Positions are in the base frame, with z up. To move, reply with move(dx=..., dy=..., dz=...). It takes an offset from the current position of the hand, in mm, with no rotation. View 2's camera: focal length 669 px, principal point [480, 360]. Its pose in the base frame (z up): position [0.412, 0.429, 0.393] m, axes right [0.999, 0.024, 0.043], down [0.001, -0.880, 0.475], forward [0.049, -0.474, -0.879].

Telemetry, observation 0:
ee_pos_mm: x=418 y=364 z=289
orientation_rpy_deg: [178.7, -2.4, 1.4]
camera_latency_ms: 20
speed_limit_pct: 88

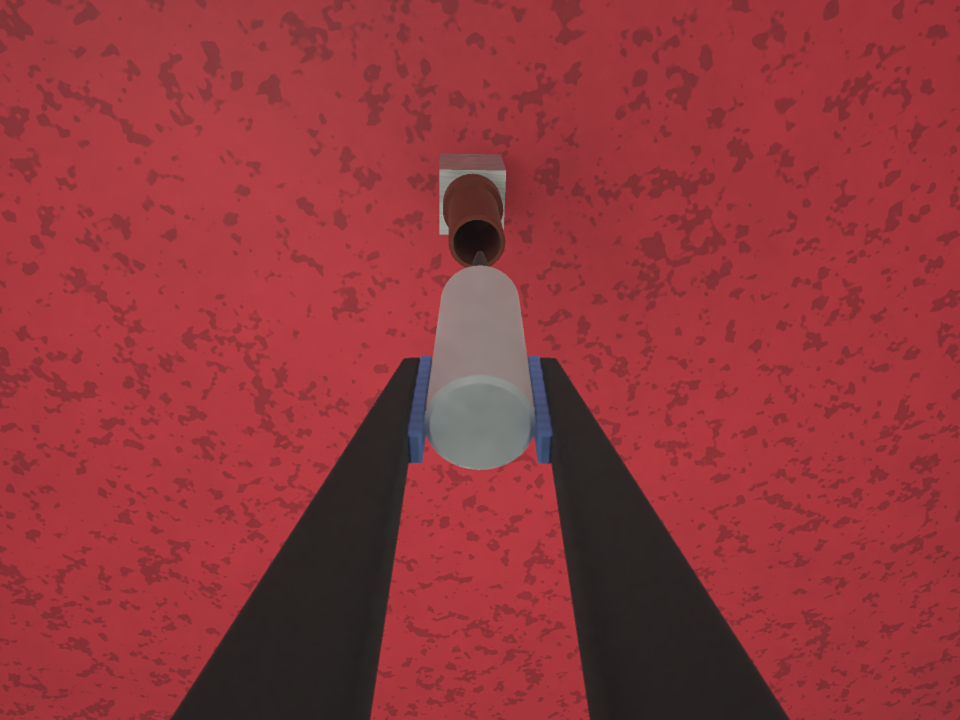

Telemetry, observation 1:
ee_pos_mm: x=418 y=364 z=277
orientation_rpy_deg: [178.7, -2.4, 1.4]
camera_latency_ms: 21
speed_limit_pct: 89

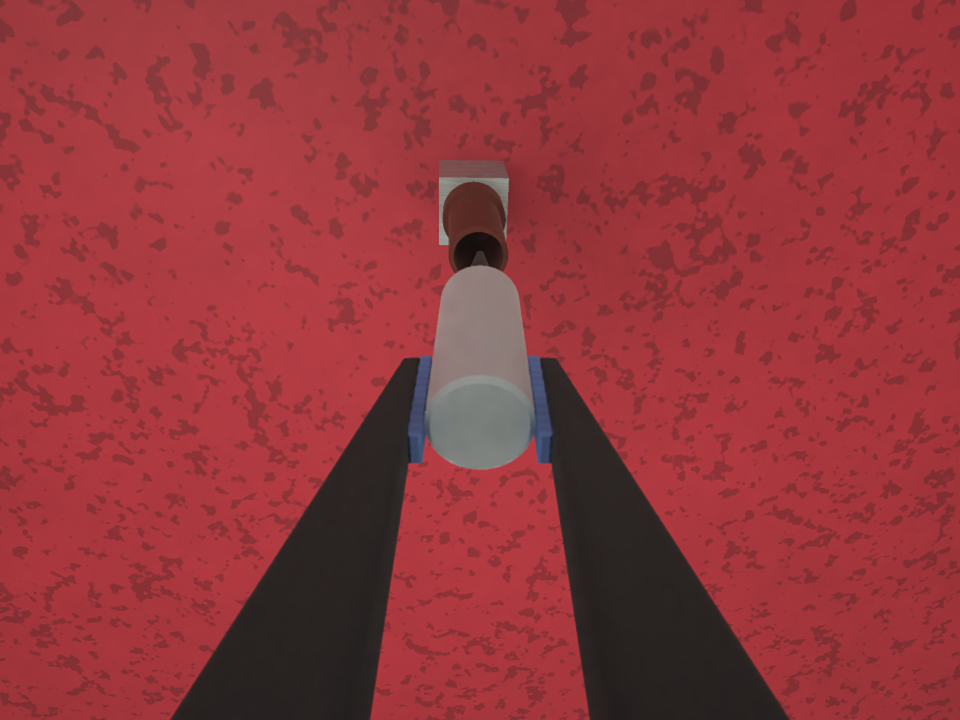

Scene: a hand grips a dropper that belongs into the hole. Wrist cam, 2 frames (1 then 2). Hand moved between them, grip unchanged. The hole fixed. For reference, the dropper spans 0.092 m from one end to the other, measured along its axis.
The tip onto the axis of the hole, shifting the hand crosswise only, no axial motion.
move(dx=0, dy=-3, dz=0)
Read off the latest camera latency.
21 ms
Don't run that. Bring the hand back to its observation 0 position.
move(dx=0, dy=0, dz=12)
